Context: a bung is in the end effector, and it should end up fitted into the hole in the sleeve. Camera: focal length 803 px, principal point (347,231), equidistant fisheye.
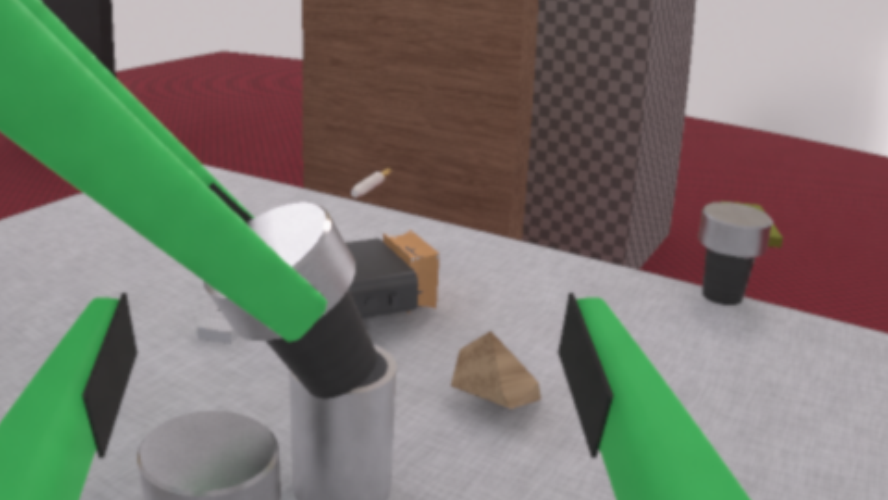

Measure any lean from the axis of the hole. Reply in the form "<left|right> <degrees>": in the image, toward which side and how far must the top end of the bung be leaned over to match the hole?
right 25.6
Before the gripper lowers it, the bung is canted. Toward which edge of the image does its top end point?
Left
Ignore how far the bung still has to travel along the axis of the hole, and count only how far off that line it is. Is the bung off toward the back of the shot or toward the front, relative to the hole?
Toward the front
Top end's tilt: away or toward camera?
toward
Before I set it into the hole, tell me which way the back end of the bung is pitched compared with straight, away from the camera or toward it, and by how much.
Toward the camera by 10.4°
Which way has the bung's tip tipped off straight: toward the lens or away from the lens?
Away from the lens, by 10.4°.
